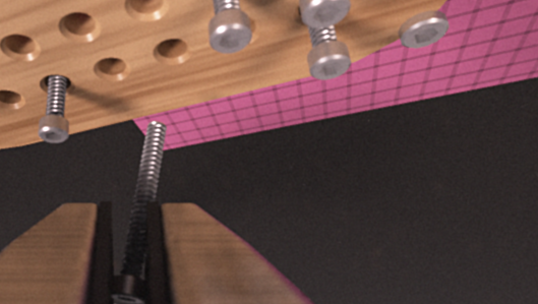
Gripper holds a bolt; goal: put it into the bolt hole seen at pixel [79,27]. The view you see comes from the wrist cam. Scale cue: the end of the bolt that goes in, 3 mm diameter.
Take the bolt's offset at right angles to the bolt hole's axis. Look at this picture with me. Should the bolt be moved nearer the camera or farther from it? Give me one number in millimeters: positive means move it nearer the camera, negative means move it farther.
+10.7 mm
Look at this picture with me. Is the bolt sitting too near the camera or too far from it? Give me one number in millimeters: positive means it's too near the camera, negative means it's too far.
-10.7 mm
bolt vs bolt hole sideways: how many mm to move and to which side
11.2 mm, left
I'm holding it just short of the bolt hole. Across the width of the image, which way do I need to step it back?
To the left.
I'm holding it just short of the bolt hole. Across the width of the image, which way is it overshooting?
To the right.
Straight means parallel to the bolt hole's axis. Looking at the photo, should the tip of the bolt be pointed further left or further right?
It should be pointed further left.
